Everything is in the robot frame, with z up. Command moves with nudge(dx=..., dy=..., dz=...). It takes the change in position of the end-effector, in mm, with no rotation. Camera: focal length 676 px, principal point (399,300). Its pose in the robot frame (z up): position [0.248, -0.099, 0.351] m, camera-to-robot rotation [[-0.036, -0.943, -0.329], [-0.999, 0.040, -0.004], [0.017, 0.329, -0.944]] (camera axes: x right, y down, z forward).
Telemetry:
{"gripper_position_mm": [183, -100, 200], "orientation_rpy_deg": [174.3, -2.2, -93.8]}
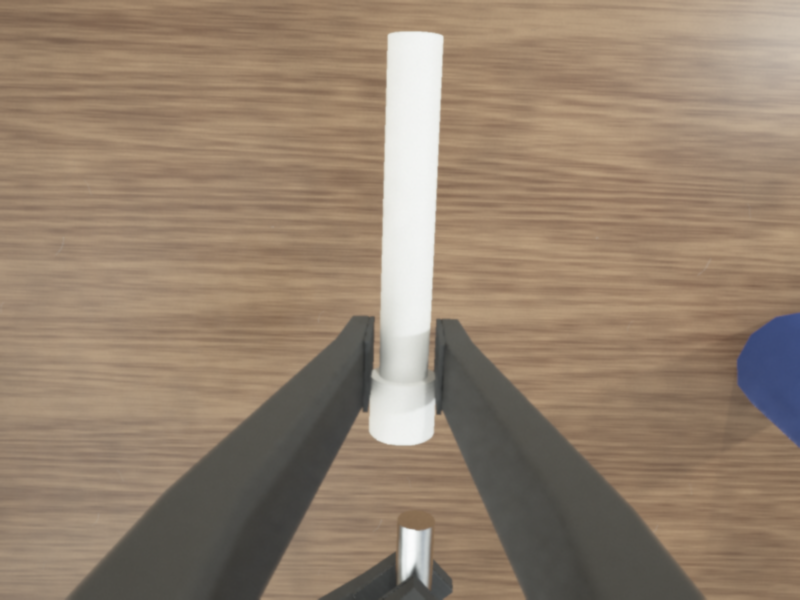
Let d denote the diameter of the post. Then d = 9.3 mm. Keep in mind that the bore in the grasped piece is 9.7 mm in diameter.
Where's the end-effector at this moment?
[183, -100, 200]
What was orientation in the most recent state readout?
[174.3, -2.2, -93.8]
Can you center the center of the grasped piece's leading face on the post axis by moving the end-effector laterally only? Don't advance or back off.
nudge(dx=0, dy=-4, dz=0)
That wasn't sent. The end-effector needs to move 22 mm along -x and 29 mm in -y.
nudge(dx=-22, dy=-29, dz=0)
